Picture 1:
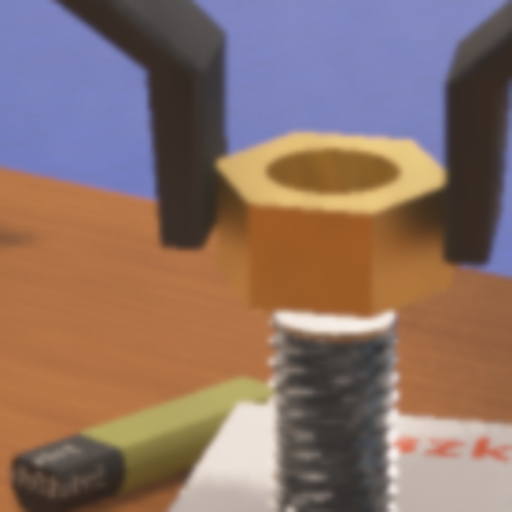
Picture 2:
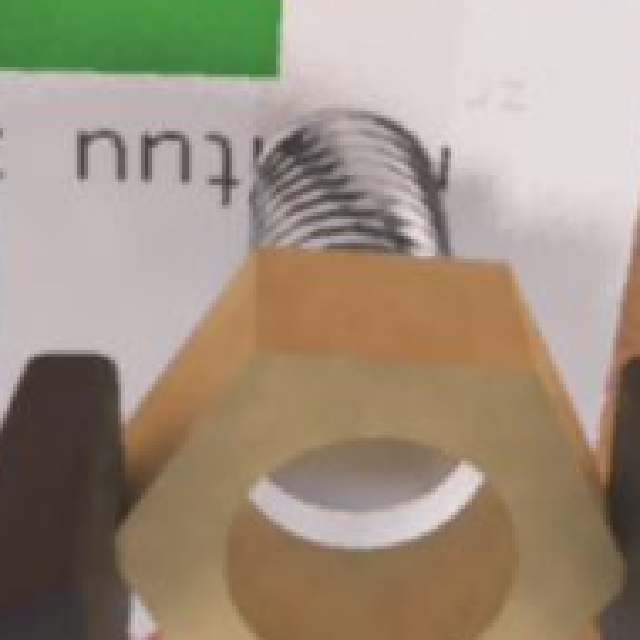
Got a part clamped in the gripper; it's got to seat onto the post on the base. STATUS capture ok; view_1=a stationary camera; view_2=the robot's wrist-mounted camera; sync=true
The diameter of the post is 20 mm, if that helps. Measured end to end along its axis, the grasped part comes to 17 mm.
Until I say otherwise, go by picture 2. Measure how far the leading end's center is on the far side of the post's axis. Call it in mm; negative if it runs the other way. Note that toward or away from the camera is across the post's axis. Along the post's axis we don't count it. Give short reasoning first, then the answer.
Picture 2: leading end at x=362, y=438, post at x=360, y=426
Picture 1: leading end at x=333, y=276, post at x=334, y=313
Let g be the gap along the axis, d the offset away from picture 2's camera, and s the offset to the right in picture 2
s ≈ 0.1 mm
In picture 2 it looks 0.9 mm out along the axis: 0.58 g + 0.82 d = 0.9
In picture 1 it looks 5.6 mm out along the axis: 0.95 g + 0.31 d + 0.02 s = 5.6
Solving: g = 7.2 mm, d = -4.0 mm
Answer: -4.0
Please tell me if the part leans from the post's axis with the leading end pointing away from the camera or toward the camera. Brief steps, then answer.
If it were straight, the part would be seen about 36° from end-on
It's seen about 31° from end-on
Its tail end leans 36 - 31 = 5° toward the camera, so its leading end points away from the camera
Answer: Away
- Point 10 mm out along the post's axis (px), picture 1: x=335, y=250
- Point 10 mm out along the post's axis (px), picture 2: x=364, y=500
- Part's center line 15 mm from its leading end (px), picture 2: x=370, y=547
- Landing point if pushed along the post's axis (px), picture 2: x=358, y=387
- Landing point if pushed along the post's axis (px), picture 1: x=332, y=321
